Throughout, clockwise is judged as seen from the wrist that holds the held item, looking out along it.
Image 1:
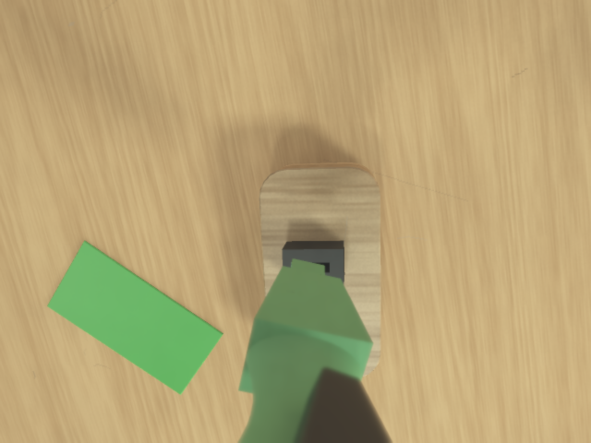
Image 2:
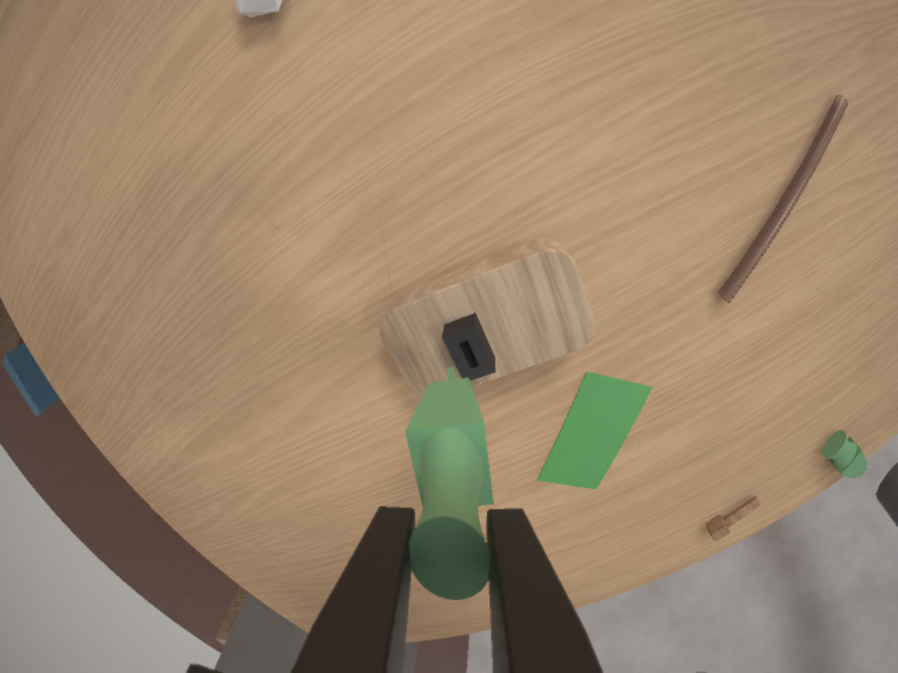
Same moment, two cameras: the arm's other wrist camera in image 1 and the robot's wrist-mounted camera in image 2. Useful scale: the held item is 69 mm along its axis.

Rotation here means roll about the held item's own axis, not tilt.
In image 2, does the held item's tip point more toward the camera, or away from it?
Away
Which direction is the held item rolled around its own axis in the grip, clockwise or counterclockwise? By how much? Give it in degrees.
Counterclockwise, 9 deg
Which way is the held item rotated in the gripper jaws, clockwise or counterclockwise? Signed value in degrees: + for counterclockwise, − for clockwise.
9
